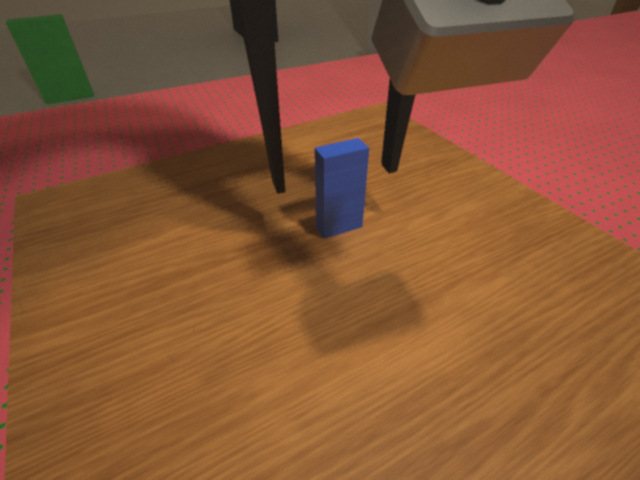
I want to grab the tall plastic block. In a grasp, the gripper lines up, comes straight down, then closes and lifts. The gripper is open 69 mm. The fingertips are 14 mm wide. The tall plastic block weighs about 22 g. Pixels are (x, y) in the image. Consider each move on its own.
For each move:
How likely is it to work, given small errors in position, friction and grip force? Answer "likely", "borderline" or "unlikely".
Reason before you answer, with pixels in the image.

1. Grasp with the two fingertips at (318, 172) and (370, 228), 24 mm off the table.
Way in: clear.
The fingers overlap it by 37 mm from their tips.
Width at the pads: 13 mm
Once gripped, the pads press on it head-on.
Weight: about 22 g
Center of mass: (340, 190), 2 mm horizontally from the middle of where it's gripped
The pads can hold that.
Answer: likely

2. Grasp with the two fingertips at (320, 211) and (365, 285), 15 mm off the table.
Way in: a finger hits the tall plastic block at (314, 148).
Answer: unlikely
